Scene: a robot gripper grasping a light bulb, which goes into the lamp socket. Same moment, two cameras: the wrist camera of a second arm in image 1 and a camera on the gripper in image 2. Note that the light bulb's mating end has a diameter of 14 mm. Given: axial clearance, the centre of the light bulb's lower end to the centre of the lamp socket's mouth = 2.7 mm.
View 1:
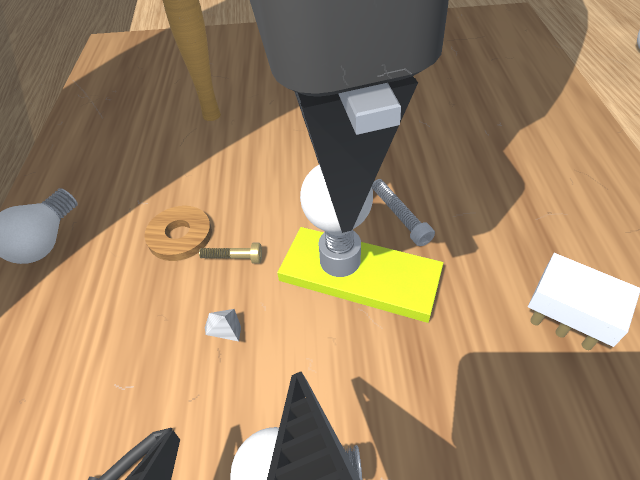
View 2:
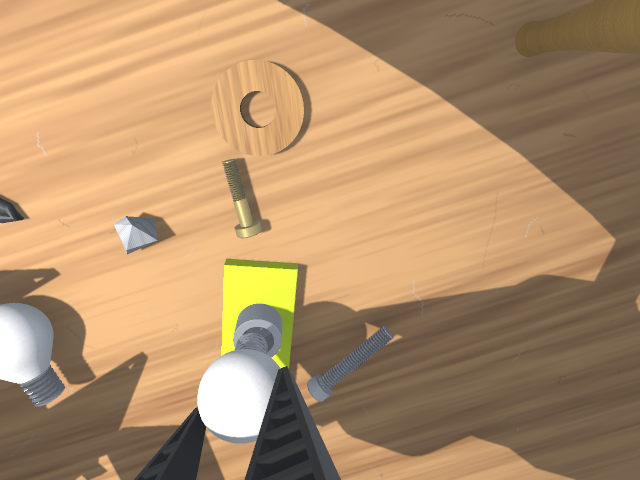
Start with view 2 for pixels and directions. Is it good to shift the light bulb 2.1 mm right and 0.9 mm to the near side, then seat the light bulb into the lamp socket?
Yes. It's already straight, so go ahead.
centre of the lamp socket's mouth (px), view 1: (339, 242)
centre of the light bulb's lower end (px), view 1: (339, 242)
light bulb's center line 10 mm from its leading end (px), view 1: (338, 229)
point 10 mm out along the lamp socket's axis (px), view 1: (339, 229)
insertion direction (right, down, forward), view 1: [0.05, 0.63, 0.77]
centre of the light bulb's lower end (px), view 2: (252, 345)
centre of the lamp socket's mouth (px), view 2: (257, 341)
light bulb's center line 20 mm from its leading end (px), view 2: (247, 373)
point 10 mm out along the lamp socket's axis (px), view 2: (255, 354)
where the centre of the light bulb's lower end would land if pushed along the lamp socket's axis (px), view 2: (252, 342)
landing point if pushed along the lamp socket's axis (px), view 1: (339, 246)
